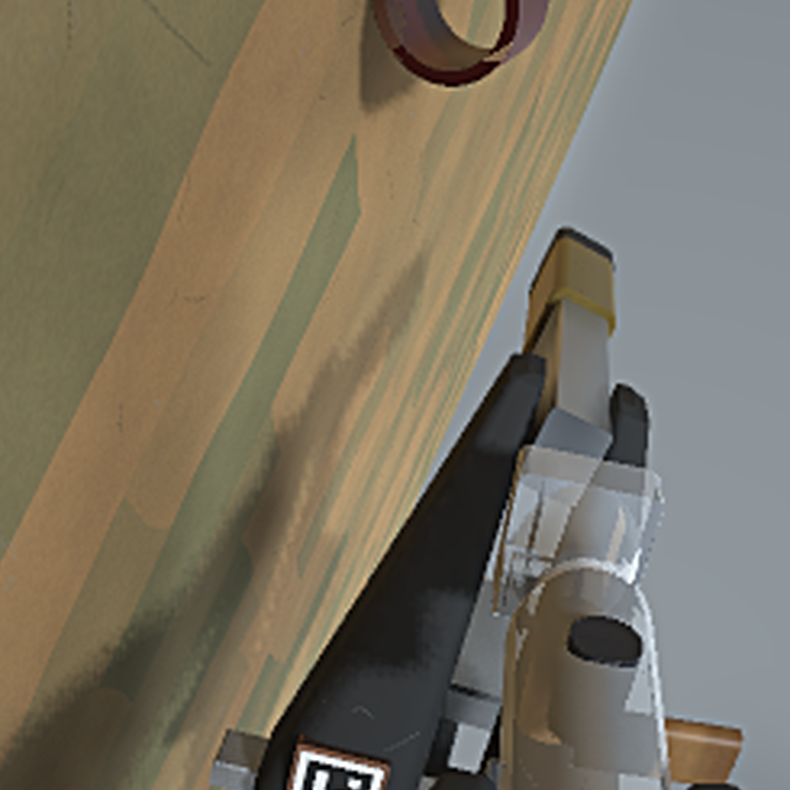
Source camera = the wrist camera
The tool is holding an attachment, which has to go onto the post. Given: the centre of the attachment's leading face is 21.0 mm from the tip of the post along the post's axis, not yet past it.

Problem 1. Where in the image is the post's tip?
[564, 458]
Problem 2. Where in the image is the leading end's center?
[573, 528]
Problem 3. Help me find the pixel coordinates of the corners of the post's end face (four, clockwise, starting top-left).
[554, 405], [614, 436], [573, 509], [514, 481]
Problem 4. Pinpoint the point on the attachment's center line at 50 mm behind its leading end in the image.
[582, 761]
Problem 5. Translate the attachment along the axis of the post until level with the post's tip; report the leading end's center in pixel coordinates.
[574, 467]
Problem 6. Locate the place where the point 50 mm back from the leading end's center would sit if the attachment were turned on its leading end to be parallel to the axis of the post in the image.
[568, 738]
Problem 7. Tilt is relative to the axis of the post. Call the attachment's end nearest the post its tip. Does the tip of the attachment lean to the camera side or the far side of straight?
It leans to the camera side, by 4°.
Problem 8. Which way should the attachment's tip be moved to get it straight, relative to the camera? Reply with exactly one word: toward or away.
away
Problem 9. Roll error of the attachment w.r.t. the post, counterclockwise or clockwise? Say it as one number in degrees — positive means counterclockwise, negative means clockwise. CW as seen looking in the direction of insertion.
+14
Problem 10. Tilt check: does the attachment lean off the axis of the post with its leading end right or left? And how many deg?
Left, 2°
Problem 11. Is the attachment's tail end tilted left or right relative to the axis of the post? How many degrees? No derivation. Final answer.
Right, 2°
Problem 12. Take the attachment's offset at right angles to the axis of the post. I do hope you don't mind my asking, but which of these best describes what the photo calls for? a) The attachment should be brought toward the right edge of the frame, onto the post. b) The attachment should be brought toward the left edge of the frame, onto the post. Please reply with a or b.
b
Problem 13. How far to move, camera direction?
1.5 mm toward the camera.
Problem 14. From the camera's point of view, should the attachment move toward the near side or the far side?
Toward the near side.
